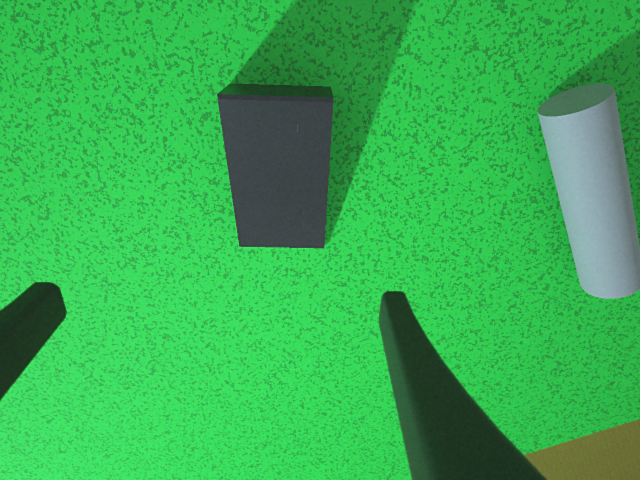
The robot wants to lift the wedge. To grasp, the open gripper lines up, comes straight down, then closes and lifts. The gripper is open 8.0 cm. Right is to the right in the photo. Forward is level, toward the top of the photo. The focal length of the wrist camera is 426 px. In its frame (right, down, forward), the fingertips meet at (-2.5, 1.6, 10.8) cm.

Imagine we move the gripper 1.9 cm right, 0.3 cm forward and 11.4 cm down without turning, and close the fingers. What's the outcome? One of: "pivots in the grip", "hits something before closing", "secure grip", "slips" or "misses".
secure grip
